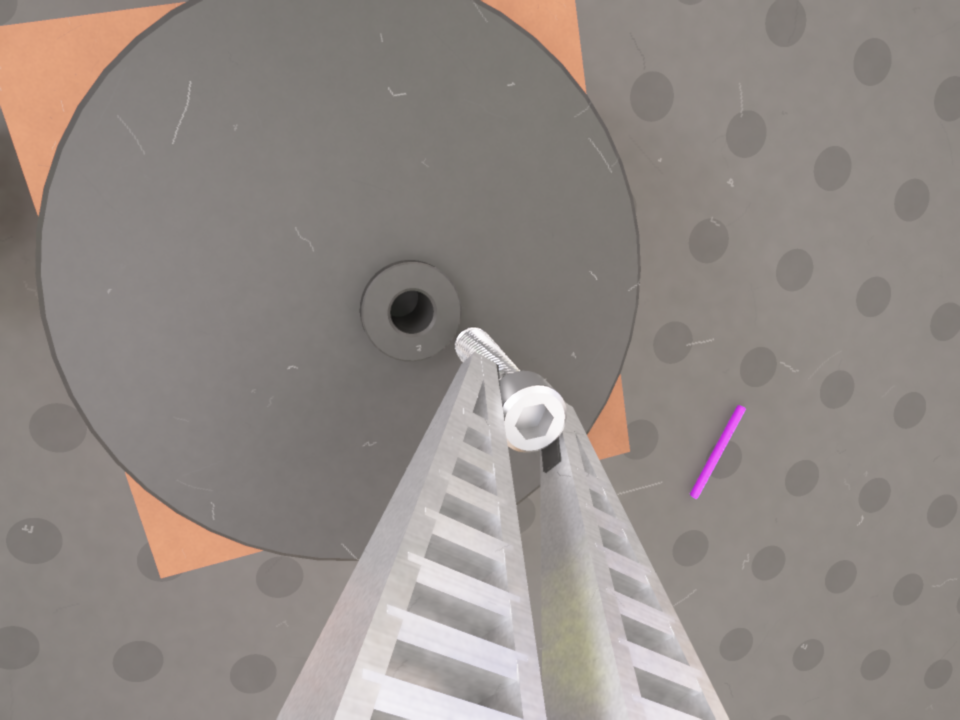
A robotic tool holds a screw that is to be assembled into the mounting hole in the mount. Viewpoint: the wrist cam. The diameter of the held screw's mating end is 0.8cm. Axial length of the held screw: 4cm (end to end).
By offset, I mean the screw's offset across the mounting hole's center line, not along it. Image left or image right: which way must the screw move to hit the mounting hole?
Image left

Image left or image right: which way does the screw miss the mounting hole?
Image right

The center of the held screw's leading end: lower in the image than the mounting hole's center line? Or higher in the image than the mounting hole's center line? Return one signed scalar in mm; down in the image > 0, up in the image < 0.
6.8

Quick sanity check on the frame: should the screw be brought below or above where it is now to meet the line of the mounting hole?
Above

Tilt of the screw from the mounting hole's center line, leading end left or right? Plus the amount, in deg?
2° left

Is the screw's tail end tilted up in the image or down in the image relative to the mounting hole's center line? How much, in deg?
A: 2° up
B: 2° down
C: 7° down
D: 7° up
C

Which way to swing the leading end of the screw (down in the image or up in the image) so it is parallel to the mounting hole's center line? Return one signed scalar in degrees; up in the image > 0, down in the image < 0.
-7

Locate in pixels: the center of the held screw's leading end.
(472, 344)

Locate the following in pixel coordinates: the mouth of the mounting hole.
(412, 312)

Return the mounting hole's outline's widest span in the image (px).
44

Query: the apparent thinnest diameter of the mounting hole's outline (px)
43

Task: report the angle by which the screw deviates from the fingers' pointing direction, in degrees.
25

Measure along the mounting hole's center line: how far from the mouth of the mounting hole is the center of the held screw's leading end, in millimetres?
Unclear from nearly end-on: probably 0 to 7 mm. A side view would settle it.

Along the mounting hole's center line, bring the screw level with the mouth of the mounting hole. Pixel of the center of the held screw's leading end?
(468, 340)
